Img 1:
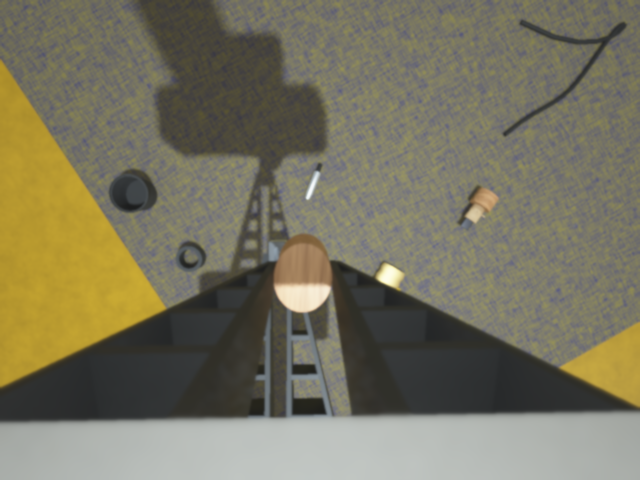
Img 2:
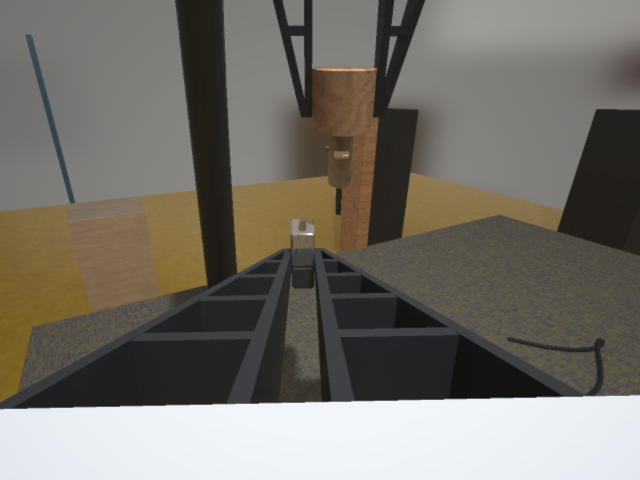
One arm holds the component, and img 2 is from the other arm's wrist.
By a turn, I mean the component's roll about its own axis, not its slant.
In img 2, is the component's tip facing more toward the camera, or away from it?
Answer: Away
